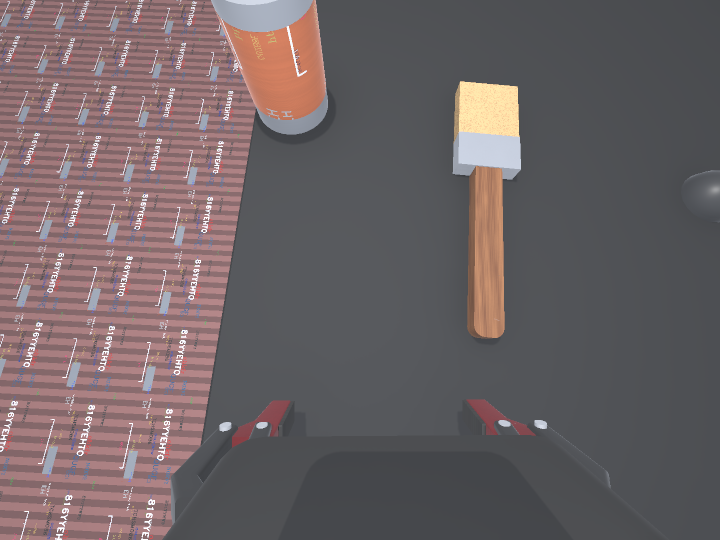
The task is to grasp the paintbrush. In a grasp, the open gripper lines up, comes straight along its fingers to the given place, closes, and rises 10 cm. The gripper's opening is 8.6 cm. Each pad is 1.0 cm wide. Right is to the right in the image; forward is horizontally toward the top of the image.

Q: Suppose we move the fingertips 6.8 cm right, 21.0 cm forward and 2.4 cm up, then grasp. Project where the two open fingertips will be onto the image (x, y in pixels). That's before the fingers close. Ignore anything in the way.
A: (416, 46) and (556, 46)

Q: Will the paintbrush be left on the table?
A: Yes.
